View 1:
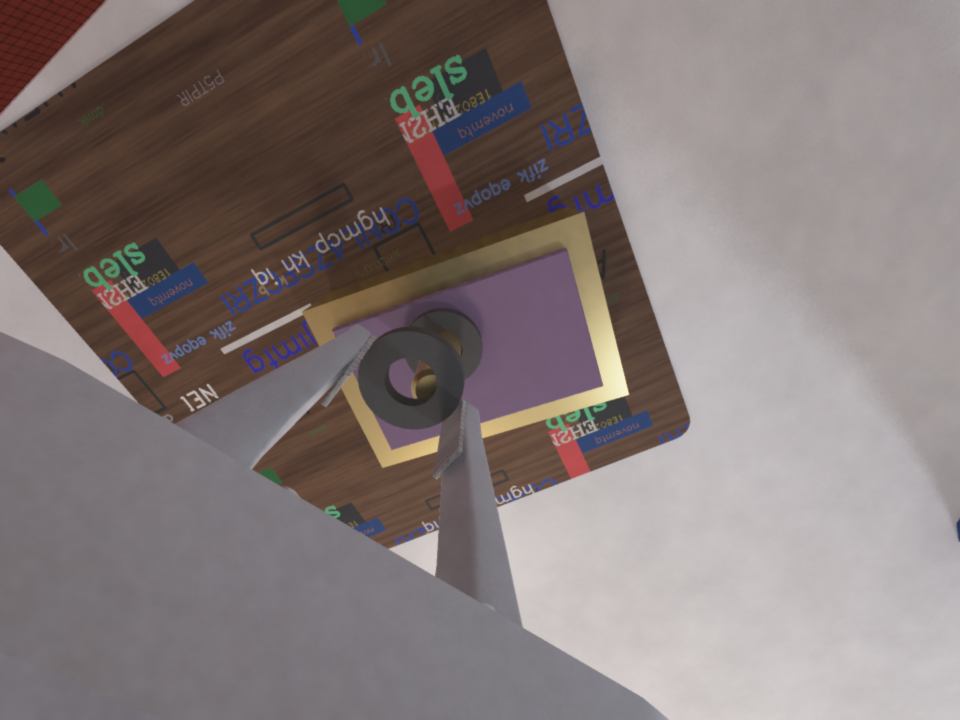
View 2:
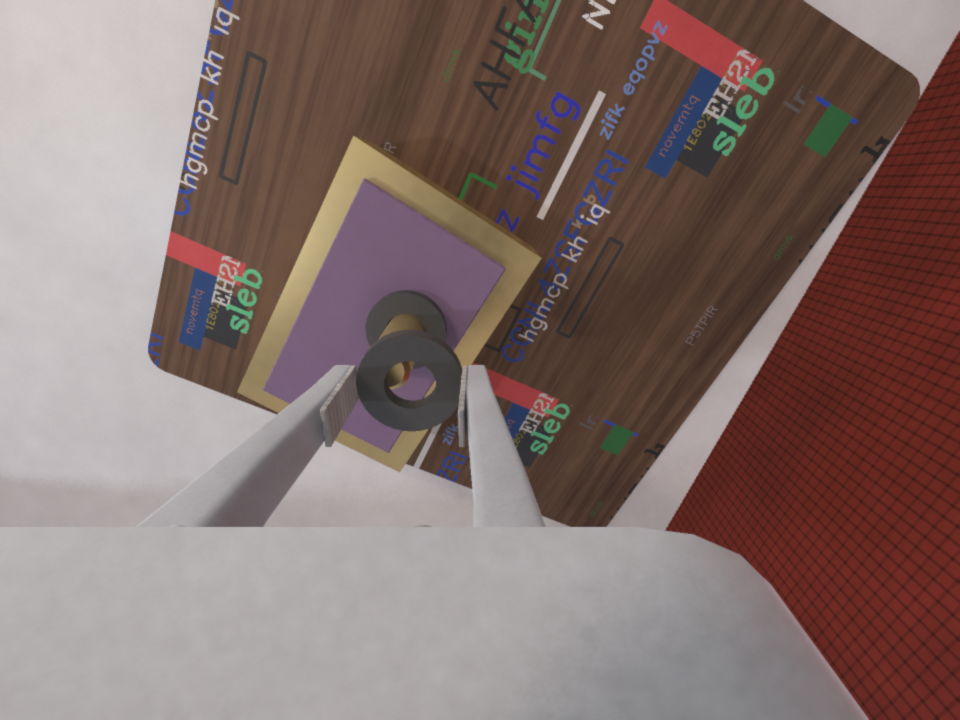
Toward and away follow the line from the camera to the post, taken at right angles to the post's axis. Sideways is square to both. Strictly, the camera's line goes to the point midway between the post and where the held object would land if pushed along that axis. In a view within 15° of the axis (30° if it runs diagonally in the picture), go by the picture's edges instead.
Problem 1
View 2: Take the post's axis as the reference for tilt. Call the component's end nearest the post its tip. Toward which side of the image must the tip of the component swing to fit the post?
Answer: Right
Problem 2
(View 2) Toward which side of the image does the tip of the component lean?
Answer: Left
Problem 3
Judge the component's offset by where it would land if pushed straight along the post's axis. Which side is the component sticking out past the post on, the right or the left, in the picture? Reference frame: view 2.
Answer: right
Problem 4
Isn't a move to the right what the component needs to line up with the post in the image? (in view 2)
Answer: No
